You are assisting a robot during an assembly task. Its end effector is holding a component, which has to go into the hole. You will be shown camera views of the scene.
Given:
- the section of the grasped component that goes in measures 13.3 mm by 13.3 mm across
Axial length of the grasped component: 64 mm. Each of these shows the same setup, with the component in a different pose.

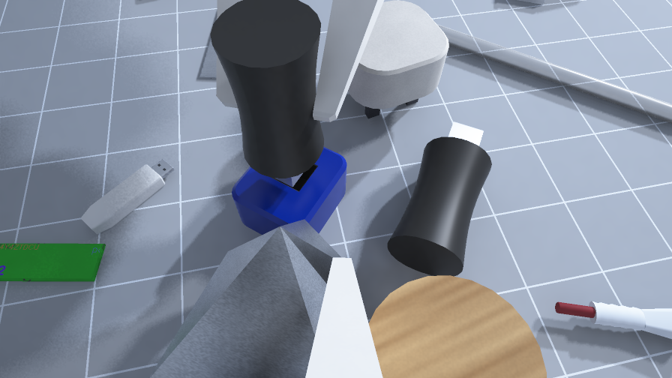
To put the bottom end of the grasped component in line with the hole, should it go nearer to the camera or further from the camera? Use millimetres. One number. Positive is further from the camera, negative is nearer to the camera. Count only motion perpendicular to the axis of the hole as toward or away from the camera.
2.5
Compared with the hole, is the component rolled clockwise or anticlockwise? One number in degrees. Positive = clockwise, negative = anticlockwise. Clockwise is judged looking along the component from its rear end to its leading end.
-1
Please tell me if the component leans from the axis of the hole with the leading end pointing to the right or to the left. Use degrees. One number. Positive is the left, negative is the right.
0
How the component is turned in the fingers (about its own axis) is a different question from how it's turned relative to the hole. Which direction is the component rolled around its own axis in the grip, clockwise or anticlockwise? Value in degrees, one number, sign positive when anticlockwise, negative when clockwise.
-19
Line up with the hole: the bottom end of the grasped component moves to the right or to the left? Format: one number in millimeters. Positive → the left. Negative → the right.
-2.2
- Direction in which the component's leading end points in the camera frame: [-0.02, 0.53, 0.85]

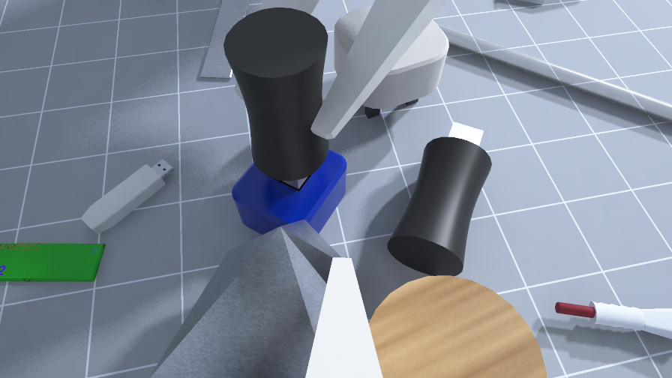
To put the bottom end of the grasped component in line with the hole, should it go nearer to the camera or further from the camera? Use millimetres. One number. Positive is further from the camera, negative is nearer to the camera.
0.0
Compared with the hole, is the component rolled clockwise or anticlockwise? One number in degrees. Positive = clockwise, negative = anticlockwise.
0
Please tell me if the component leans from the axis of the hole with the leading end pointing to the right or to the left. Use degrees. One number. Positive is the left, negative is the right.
0
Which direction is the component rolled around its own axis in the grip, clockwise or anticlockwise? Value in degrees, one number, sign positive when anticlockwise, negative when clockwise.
0
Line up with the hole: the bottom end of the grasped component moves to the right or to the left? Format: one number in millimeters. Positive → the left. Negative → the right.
0.0
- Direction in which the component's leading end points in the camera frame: [-0.02, 0.53, 0.85]
